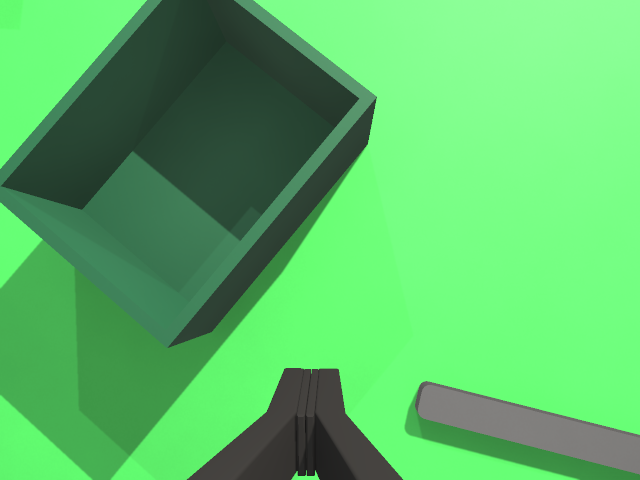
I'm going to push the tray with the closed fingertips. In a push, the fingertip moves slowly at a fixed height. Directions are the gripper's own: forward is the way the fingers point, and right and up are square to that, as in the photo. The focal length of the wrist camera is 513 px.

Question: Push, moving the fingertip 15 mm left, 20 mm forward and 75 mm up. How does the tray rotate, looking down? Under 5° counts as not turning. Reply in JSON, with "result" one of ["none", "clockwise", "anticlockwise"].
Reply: {"result": "anticlockwise"}

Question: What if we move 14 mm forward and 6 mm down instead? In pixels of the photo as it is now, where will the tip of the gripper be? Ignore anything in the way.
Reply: (314, 391)

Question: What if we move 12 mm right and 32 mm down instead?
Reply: (346, 479)

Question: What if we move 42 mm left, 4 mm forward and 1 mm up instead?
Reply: (193, 386)

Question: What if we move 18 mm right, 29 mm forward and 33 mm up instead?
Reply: (362, 281)

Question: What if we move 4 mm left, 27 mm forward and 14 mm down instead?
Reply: (306, 395)
